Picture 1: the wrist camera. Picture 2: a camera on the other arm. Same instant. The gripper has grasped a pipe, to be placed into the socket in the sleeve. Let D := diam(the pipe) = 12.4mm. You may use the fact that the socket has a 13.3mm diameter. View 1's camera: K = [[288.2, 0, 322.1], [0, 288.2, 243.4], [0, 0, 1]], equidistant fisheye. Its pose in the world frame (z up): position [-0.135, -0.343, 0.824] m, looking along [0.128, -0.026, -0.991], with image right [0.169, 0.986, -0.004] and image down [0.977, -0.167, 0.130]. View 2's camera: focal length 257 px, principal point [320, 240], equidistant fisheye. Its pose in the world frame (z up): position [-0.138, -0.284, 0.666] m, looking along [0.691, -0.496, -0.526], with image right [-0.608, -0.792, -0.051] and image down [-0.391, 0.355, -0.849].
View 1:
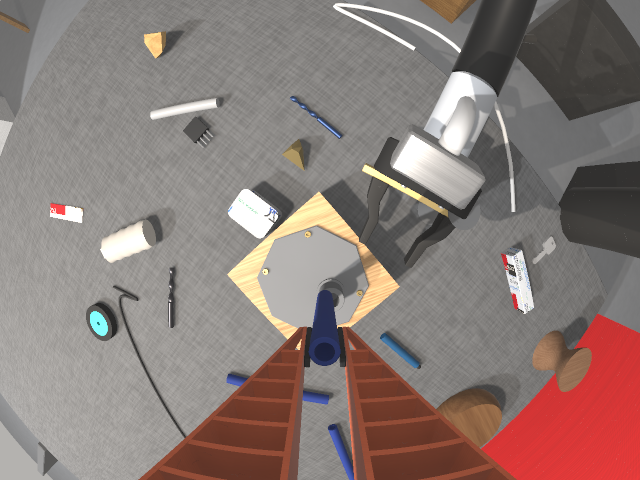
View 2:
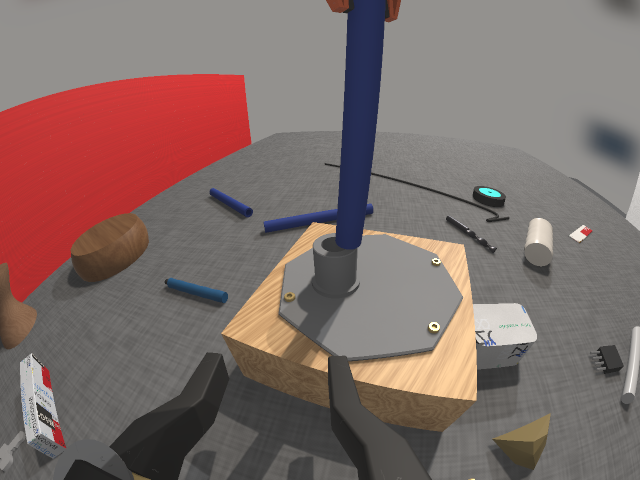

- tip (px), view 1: [324, 297]
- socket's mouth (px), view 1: [331, 300]
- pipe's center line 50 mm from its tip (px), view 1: [324, 310]
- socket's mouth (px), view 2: [335, 244]
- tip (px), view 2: [348, 241]
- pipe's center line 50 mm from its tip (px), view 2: [358, 135]
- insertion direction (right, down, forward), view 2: [0.05, 0.85, 0.53]
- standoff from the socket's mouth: 1.6 mm
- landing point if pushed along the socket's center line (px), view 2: [348, 243]
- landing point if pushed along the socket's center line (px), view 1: [324, 296]
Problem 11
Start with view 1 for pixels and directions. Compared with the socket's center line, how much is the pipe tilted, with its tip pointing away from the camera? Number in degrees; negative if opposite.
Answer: 8
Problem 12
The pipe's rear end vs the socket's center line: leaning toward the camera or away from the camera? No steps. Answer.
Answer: toward
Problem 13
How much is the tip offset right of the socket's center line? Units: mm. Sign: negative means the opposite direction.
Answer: -5.2
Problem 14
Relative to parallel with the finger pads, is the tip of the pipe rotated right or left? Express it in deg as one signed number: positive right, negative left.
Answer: 1
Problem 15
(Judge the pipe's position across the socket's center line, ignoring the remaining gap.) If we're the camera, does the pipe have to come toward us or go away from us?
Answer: away from us
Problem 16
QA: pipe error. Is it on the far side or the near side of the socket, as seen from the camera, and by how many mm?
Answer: Near side, 3.5 mm
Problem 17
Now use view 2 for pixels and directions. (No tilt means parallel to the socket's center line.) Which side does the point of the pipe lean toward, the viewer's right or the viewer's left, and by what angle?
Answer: The viewer's left, 4°
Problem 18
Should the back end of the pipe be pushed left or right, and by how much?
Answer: Left, 4°
